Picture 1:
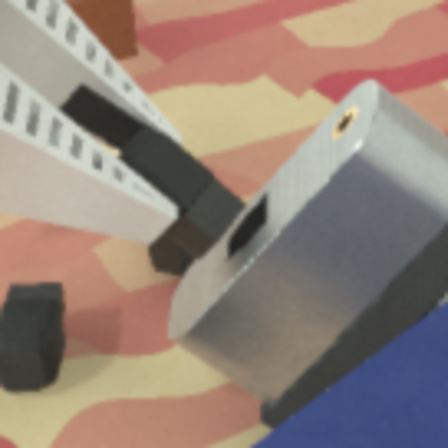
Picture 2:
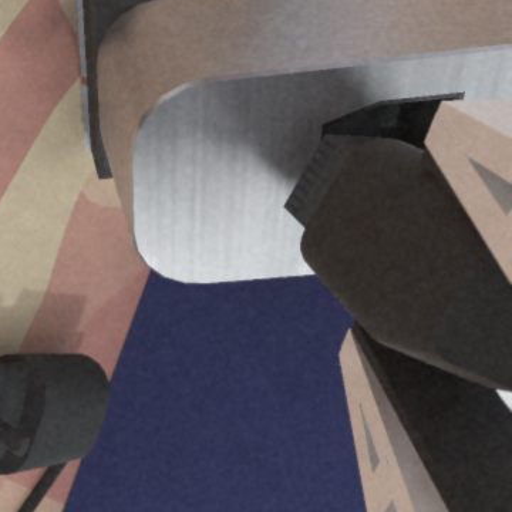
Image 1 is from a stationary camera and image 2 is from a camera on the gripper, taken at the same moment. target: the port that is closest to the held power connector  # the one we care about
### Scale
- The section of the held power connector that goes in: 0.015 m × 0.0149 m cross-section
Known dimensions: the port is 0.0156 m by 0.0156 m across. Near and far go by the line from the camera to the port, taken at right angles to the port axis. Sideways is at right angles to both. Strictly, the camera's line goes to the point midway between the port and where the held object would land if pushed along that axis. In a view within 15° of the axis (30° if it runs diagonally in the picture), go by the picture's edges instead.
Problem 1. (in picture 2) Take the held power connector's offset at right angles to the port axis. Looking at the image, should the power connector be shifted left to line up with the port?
No
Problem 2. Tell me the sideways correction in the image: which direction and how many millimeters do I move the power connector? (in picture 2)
Right, 5.4 mm
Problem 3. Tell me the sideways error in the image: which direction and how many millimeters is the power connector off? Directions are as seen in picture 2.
Left, 5.4 mm
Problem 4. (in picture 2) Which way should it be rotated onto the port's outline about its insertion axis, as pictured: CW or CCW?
CCW
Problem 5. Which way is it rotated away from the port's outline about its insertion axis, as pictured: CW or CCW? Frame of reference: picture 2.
CW
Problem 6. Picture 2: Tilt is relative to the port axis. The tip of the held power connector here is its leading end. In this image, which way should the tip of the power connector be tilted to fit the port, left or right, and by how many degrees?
Right, 8 degrees
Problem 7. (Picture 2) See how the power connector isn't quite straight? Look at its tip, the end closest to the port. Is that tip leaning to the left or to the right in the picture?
Left
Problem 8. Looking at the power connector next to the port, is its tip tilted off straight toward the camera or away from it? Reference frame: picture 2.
Its tip is tilted off away from the camera.
